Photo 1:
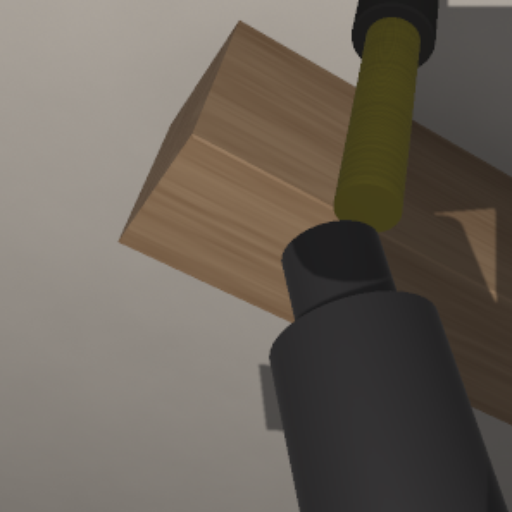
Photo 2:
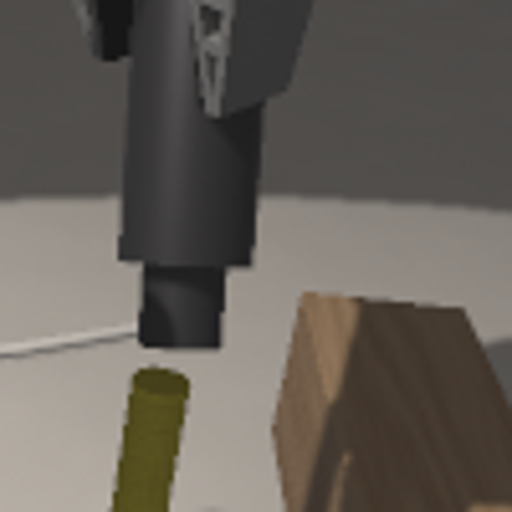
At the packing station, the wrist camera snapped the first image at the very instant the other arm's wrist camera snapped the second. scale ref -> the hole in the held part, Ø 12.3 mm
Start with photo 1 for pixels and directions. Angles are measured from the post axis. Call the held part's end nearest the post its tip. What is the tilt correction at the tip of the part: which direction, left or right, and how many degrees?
Right, 22°

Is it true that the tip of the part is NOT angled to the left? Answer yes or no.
no

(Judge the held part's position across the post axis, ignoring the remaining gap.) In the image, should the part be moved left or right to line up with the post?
Right

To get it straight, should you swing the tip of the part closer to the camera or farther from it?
farther

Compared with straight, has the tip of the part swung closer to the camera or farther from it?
closer
